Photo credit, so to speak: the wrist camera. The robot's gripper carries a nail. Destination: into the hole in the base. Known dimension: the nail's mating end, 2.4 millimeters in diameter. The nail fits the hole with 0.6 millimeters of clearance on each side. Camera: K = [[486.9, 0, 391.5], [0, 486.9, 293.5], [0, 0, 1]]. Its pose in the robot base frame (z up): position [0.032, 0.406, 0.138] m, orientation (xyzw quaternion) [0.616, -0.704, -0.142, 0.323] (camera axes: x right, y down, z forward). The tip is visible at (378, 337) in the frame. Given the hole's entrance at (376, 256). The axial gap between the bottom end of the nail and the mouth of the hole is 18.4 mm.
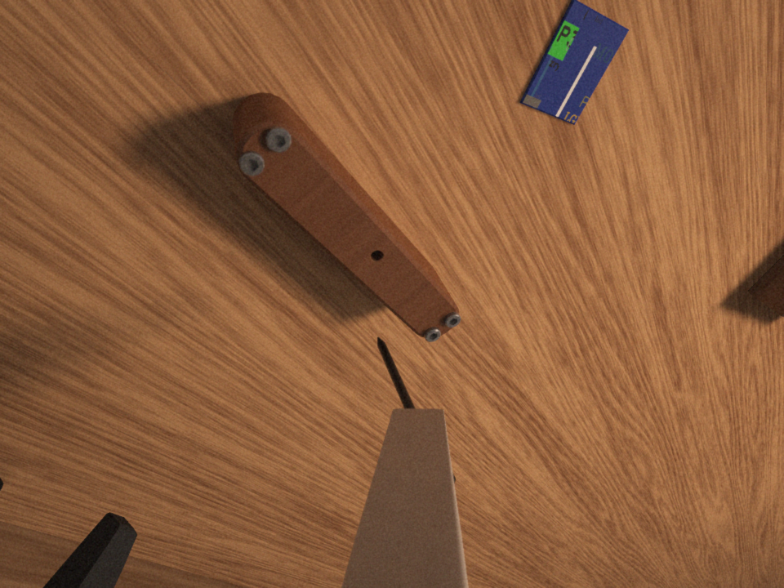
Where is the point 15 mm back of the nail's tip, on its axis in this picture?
(393, 372)
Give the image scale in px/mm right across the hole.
3.5
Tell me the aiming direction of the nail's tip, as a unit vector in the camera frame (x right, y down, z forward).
[-0.28, -0.51, 0.81]
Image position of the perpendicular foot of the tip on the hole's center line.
(395, 294)
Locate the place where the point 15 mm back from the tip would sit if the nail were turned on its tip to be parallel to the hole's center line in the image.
(393, 376)
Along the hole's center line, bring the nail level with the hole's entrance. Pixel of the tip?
(362, 297)
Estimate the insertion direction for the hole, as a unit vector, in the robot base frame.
[0.00, 0.00, -1.00]
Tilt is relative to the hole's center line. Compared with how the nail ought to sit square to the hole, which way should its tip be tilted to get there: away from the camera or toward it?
Toward it
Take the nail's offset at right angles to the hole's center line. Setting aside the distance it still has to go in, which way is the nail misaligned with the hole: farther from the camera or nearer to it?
Farther
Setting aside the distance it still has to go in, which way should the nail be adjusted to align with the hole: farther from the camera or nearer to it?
Nearer
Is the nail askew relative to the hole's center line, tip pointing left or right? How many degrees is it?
2 deg left
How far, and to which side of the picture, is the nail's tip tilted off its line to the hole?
2° to the left
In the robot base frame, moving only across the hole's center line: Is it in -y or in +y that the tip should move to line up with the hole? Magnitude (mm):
5 mm -y
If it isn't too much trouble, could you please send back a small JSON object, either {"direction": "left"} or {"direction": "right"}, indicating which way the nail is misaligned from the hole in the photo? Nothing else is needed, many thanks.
{"direction": "left"}
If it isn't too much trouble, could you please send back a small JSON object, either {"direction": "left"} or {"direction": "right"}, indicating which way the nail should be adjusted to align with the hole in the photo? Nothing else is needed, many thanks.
{"direction": "right"}
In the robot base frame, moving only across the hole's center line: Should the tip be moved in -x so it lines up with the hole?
no
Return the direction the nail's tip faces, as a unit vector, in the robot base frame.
[-0.11, 0.01, -0.99]
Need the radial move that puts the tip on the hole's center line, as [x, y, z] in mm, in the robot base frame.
[13.9, -5.3, 0.0]
